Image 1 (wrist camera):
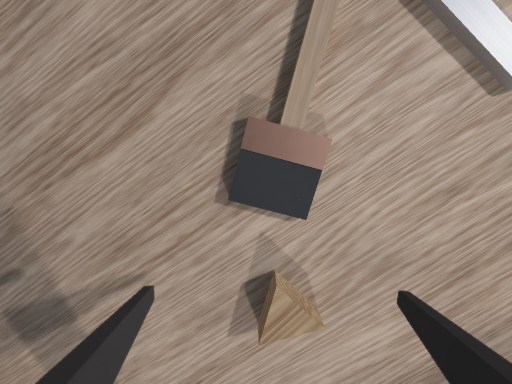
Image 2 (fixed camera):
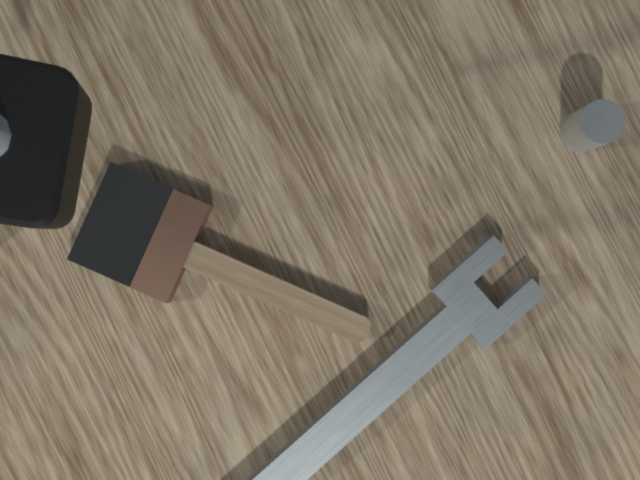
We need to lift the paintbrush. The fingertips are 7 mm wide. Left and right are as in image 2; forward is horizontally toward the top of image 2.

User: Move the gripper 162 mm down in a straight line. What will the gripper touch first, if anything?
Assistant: The table
